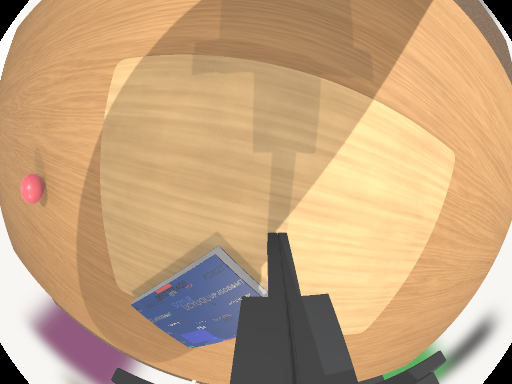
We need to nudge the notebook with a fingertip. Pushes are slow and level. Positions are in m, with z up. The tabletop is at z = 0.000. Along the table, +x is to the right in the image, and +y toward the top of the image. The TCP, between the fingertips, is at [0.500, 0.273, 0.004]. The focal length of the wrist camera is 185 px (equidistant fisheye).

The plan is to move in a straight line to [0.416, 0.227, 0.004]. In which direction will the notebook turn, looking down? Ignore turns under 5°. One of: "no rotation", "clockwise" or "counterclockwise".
counterclockwise

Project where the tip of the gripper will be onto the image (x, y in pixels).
[175, 279]

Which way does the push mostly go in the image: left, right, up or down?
left

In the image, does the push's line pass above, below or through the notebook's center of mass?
Above it

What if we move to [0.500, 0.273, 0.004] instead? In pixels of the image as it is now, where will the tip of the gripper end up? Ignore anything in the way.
[276, 239]
